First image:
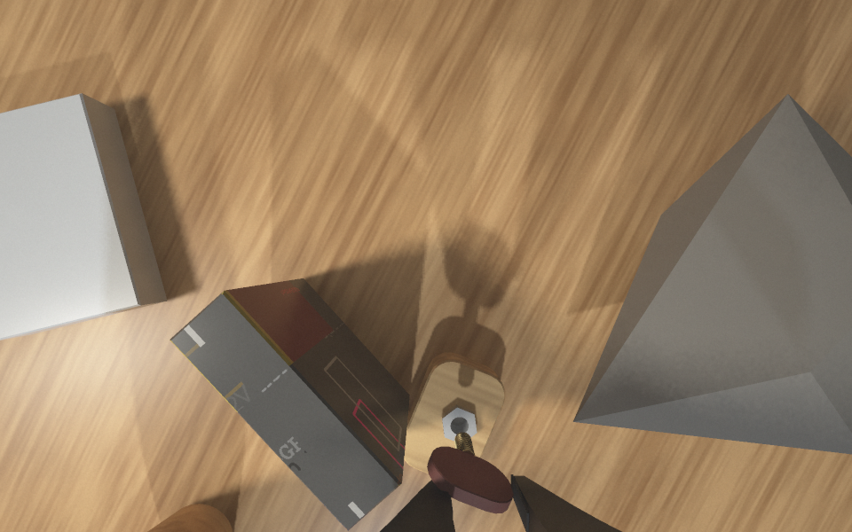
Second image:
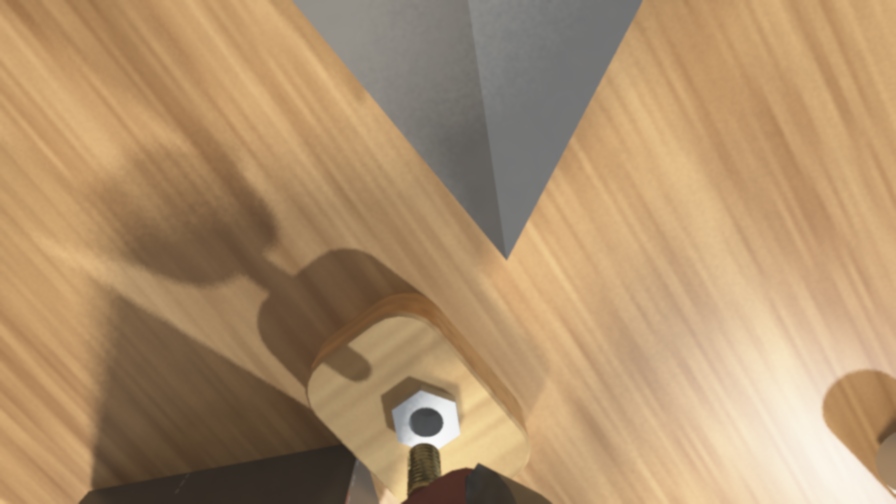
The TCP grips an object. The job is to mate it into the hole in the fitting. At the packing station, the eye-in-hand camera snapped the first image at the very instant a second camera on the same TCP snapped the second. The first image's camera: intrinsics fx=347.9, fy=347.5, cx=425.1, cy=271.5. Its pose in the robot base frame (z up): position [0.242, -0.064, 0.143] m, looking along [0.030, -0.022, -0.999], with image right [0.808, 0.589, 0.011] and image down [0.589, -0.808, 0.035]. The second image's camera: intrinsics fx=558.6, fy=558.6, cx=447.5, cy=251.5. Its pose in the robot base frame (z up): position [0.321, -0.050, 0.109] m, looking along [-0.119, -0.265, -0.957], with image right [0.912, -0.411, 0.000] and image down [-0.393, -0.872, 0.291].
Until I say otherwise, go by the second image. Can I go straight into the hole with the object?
Not yet. Swing the object's back end 3° to the left, pivoting on its tip. Then guide it straight in.

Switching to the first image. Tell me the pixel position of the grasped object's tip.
(462, 439)

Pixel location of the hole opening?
(459, 425)

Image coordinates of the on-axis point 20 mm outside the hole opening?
(466, 455)

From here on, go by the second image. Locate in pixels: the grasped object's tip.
(424, 455)

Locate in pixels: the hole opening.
(426, 422)

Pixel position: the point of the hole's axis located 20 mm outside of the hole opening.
(421, 494)

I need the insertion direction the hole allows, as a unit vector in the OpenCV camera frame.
[0.00, -0.29, 0.96]

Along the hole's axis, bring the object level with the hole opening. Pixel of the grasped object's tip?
(426, 422)

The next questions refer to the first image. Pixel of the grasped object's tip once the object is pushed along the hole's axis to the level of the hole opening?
(459, 425)

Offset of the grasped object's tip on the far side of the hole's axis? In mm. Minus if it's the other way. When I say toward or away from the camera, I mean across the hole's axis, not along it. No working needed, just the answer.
0

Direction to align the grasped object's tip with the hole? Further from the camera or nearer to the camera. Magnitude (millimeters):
0 mm
